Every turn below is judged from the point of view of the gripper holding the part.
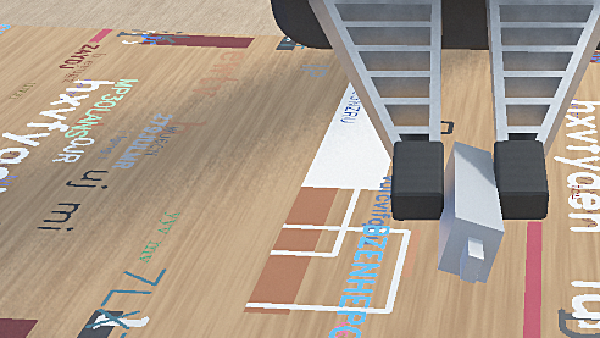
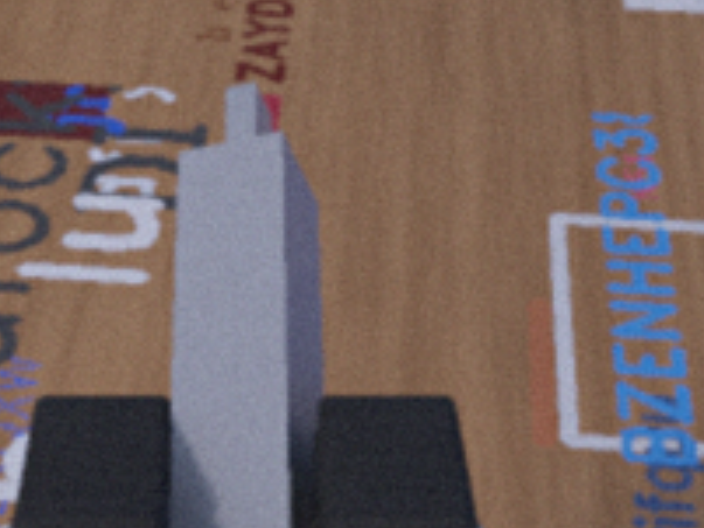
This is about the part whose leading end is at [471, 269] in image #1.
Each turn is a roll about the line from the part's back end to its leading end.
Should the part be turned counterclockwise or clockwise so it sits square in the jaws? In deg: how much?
clockwise, 18°
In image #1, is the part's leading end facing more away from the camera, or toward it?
toward
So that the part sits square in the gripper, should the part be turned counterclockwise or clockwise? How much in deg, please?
clockwise, 18°
